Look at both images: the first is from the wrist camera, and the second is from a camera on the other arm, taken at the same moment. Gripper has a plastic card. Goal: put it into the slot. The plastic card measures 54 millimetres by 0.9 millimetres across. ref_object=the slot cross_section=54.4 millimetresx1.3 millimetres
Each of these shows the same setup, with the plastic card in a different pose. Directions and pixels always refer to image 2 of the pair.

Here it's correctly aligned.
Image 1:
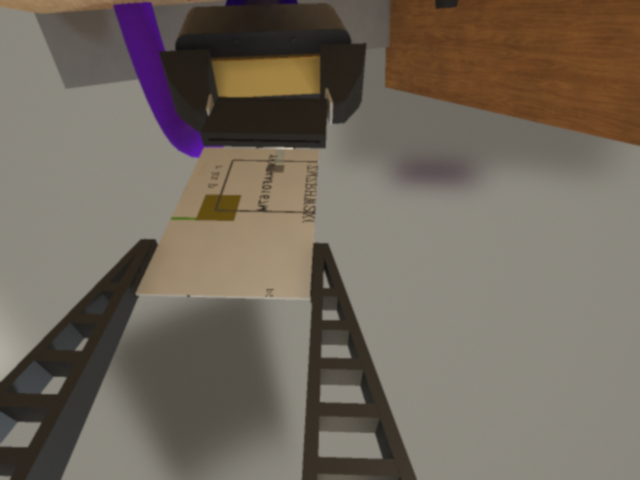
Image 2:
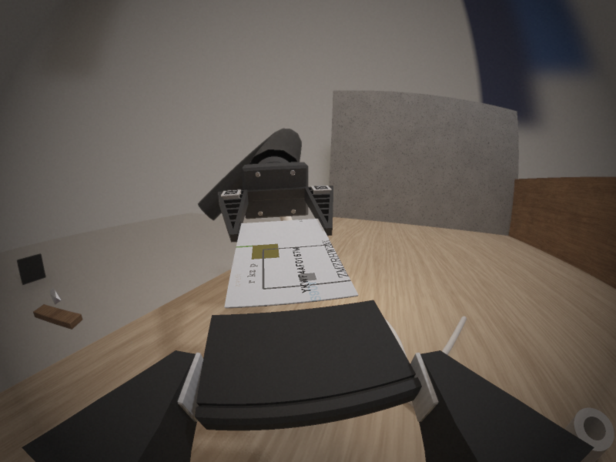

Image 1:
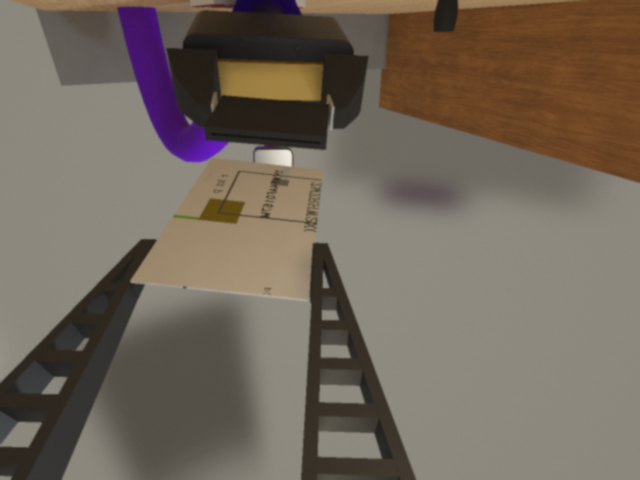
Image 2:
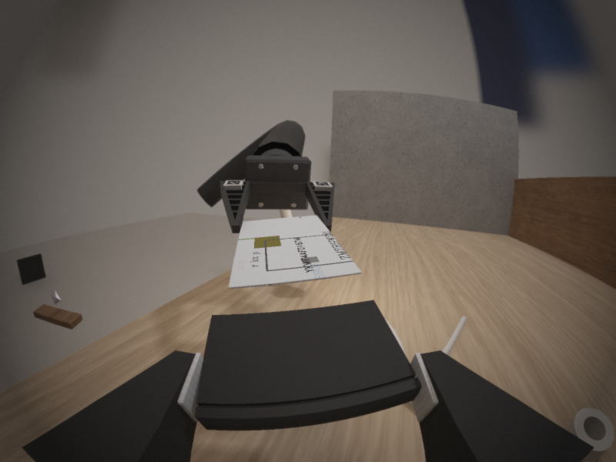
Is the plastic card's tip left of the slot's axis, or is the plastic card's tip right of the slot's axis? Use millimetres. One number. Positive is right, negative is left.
3.3

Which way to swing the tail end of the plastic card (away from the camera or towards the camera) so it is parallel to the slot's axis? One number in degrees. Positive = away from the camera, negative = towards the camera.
-4
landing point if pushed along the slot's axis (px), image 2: [301, 302]

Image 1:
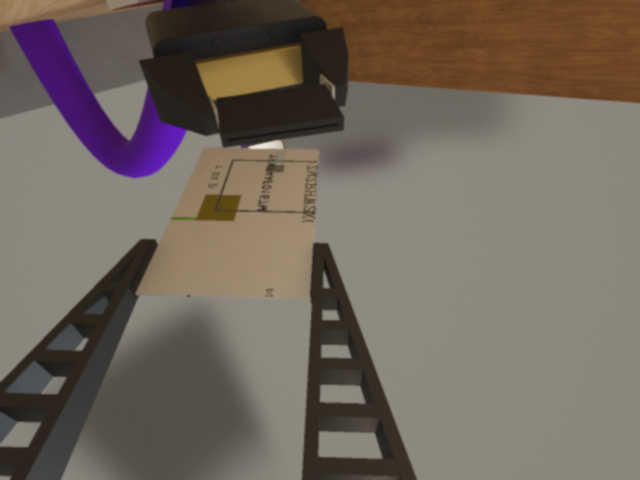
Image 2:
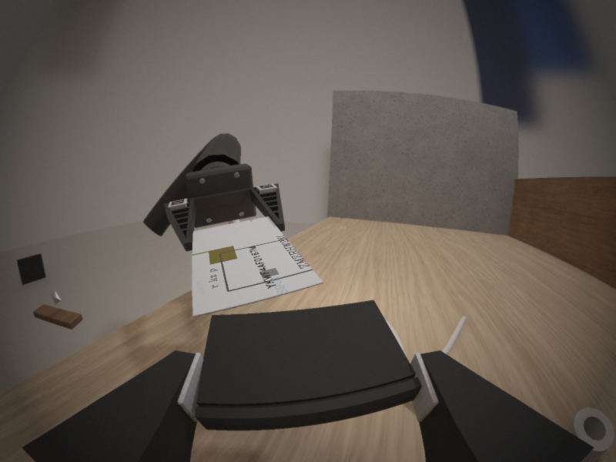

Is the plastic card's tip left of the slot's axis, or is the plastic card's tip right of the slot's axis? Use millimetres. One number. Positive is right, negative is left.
-12.4

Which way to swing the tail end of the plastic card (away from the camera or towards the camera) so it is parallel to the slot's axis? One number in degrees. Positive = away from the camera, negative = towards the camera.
-1
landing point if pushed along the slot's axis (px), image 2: [260, 315]
